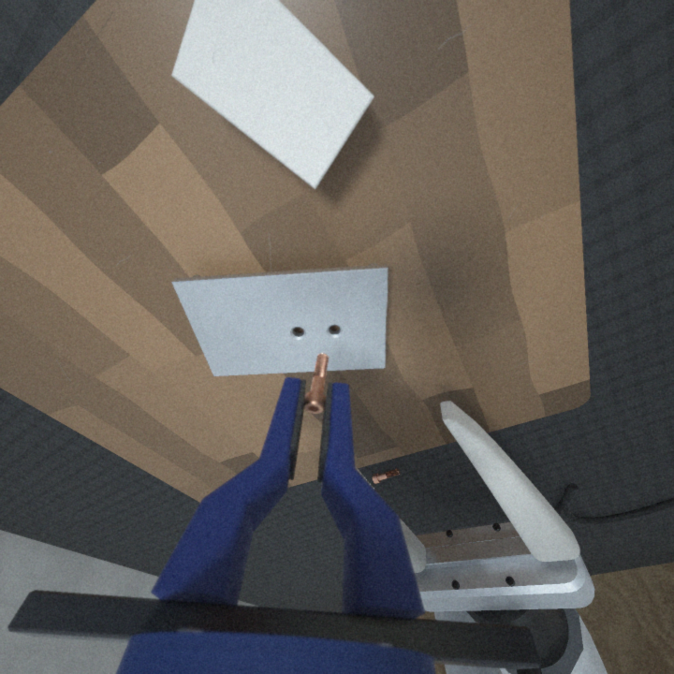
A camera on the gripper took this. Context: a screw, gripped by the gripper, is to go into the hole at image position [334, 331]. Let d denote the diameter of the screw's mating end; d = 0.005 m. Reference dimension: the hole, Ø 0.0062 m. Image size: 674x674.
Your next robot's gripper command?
Swing the screw's back end 5.3 deg right and 9.1 deg to the near side, pivoting on its tip. Shift the screw 4.6 mm right and 9.1 mm to the far side. Then guide it straight in.
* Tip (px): [323, 356]
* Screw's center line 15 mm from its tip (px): [317, 387]
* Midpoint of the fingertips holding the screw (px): [315, 400]
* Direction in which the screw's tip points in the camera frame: [0.11, -0.71, 0.69]
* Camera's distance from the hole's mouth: 15.3 cm
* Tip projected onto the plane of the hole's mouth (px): [326, 315]
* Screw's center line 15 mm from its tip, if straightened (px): [321, 383]
